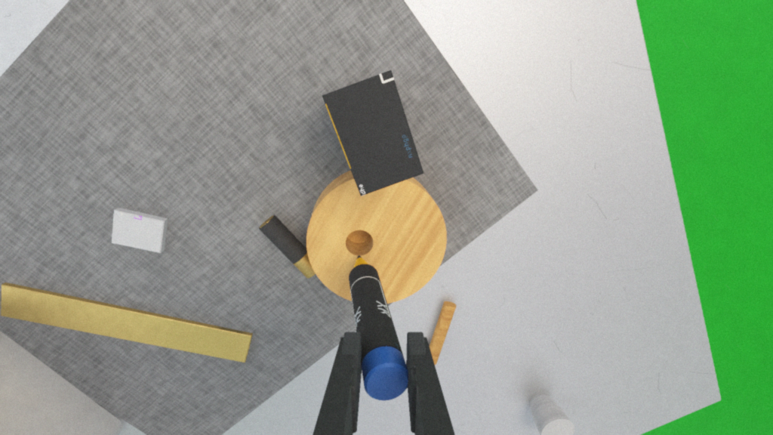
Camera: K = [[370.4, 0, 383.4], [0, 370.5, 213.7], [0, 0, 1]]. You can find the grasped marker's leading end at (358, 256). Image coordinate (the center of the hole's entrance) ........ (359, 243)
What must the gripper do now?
Tilt the grasped marker's back end 4 deg left, pivoting on its leading end. Move the grasped marker 0.9 mm right and 9.6 mm towards the camera. Then push it straight in.
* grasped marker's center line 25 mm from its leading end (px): (362, 274)
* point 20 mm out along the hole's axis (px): (360, 256)
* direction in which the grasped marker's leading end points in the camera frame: [-0.16, -0.32, 0.94]
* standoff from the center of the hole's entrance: 0.2 mm
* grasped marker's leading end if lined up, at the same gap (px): (359, 243)
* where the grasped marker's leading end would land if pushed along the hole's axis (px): (358, 256)
